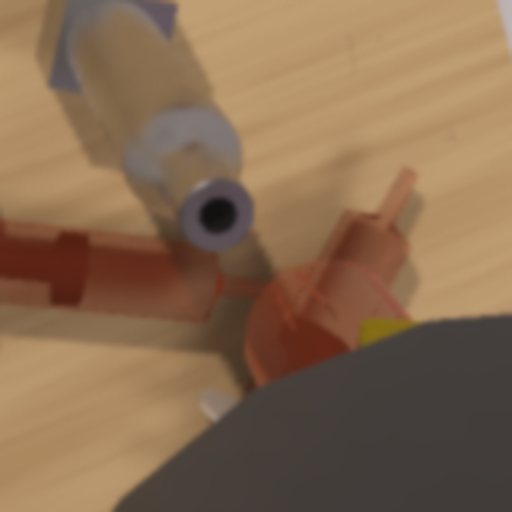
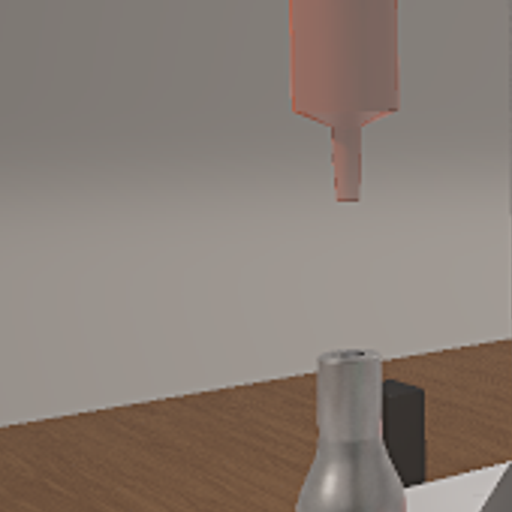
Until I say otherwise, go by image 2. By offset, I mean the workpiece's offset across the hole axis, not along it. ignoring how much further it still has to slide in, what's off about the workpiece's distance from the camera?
it's too far

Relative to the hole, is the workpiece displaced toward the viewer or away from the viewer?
Away from the viewer
